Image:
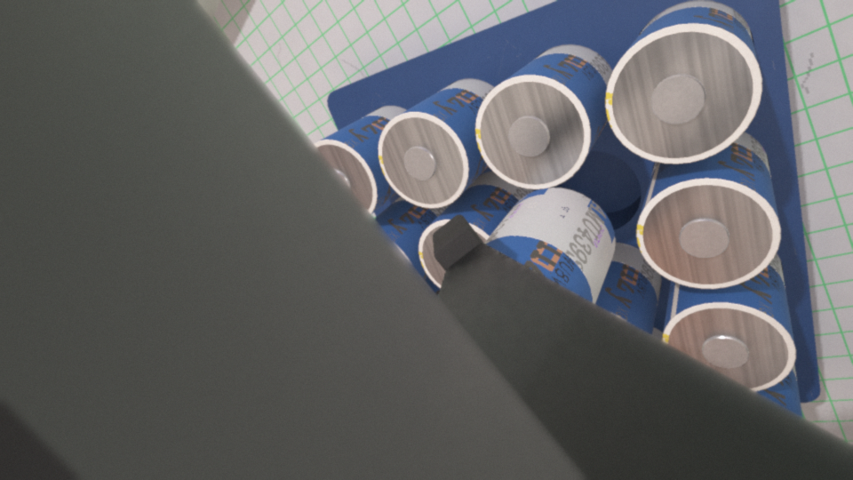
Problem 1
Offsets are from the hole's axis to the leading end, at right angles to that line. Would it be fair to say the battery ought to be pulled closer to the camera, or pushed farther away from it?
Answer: pushed

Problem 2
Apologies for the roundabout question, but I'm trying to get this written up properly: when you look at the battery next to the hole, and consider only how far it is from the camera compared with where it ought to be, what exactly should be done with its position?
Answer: Move it farther from the camera

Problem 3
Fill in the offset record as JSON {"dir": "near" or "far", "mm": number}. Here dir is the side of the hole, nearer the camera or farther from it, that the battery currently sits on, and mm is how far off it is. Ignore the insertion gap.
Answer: {"dir": "near", "mm": 3.2}

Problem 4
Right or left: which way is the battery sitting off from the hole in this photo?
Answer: left

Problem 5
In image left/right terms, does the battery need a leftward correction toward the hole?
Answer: No
